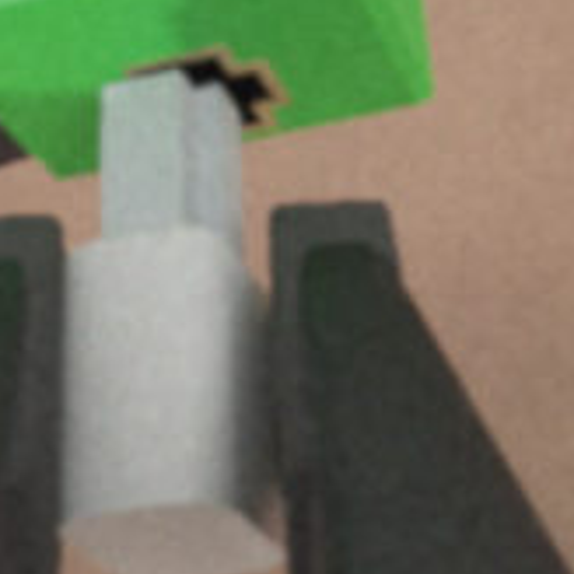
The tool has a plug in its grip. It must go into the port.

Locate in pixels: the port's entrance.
(202, 98)
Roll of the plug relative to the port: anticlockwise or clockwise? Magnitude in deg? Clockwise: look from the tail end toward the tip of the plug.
clockwise, 1°
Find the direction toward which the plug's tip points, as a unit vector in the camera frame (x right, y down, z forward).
[-0.03, -0.81, 0.58]
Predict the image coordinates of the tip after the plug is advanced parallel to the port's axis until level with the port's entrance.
(166, 105)
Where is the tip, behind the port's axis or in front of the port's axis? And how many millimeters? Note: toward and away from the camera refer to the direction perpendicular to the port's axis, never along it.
behind, 0.9 mm
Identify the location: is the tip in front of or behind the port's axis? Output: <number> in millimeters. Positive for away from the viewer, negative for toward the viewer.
+0.9
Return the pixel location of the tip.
(166, 110)
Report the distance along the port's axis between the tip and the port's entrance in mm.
0.5 mm
